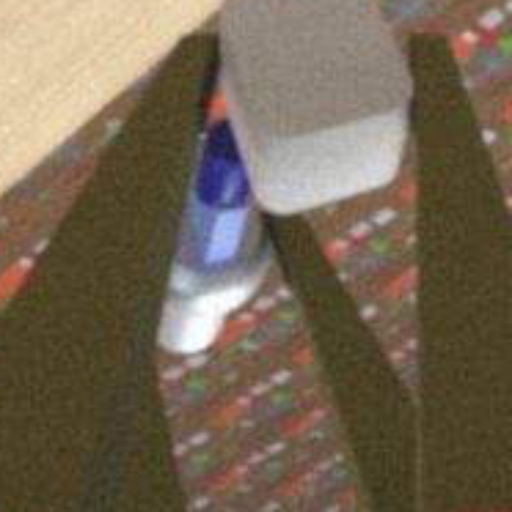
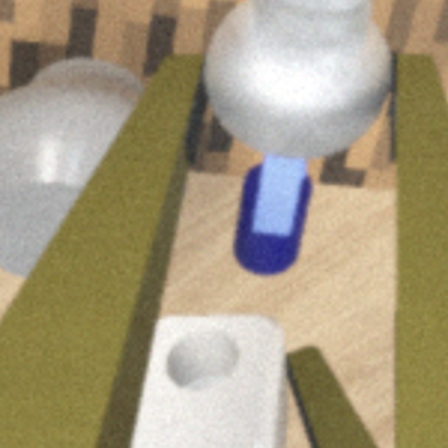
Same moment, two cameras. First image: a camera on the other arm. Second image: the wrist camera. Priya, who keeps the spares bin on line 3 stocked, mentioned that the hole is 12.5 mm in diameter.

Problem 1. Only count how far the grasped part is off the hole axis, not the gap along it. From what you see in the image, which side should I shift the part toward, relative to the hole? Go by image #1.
The right

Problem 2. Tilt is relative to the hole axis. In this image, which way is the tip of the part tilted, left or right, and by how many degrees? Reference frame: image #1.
Right, 10 degrees

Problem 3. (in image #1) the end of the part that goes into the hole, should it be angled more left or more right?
left

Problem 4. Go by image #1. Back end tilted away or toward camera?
toward

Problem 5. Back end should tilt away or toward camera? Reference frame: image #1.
away

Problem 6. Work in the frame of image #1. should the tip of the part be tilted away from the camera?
no

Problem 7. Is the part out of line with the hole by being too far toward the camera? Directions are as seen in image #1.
No

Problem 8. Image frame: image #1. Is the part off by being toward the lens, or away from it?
Away from the lens, 4.8 mm.
